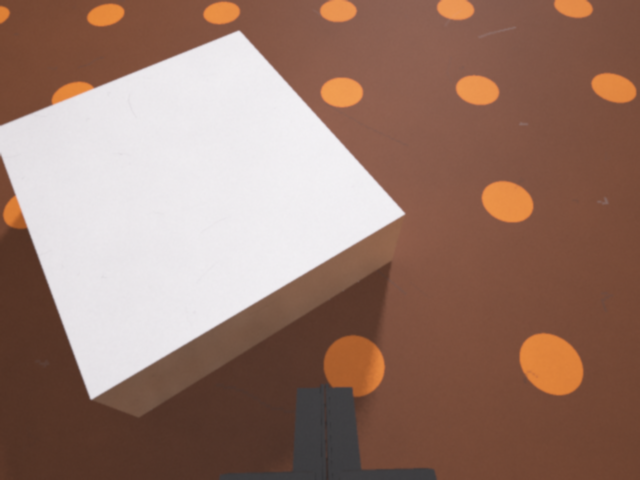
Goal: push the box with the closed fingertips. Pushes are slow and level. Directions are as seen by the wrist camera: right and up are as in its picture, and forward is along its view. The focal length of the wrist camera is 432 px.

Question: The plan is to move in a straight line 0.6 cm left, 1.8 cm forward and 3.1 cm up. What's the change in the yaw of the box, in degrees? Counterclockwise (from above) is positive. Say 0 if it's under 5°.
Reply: 10

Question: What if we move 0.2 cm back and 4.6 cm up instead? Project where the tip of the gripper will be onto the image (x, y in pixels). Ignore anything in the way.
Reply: [327, 198]

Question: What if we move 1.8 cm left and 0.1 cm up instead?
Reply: [244, 403]

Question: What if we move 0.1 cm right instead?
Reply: [331, 409]

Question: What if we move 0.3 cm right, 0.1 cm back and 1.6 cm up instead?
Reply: [339, 336]
